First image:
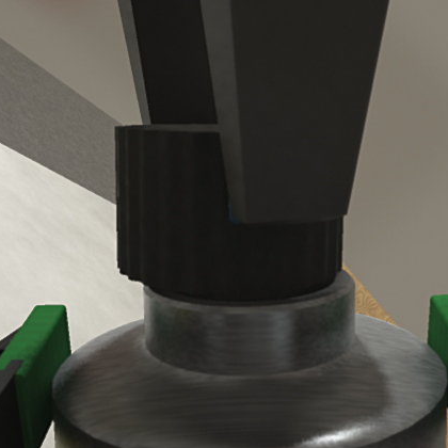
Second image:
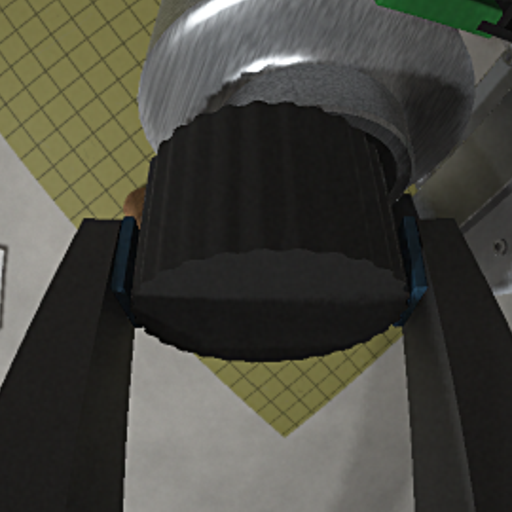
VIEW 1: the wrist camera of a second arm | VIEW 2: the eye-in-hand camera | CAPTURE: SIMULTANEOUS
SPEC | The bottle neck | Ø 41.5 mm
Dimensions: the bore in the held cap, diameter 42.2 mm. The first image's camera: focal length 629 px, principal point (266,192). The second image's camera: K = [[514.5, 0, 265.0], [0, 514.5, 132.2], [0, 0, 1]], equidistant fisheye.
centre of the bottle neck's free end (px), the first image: (249,277)
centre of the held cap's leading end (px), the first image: (230,262)
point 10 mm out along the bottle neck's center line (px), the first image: (248,227)
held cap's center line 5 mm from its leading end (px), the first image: (231,239)
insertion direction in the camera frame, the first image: [0.02, 0.99, 0.12]
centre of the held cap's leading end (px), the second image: (265,187)
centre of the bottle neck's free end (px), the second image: (313,181)
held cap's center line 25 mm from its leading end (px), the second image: (269,301)
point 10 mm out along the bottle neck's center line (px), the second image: (316,223)
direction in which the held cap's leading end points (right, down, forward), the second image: [-0.03, -0.72, 0.69]
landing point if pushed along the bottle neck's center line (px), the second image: (265,183)
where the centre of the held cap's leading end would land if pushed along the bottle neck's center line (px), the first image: (231,267)
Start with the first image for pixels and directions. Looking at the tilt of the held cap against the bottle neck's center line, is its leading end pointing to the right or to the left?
left
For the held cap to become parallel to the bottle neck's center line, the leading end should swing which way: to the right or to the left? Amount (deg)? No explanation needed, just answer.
right, 2°
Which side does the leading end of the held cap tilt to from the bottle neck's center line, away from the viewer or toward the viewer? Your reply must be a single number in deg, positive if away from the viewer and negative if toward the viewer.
1
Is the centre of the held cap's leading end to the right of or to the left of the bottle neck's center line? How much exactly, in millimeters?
left, 4 mm
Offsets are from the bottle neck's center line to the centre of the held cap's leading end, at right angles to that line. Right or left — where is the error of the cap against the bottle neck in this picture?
Left
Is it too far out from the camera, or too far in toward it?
Too far out from the camera, 9 mm.
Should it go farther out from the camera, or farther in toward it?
Farther in toward the camera, 9 mm.
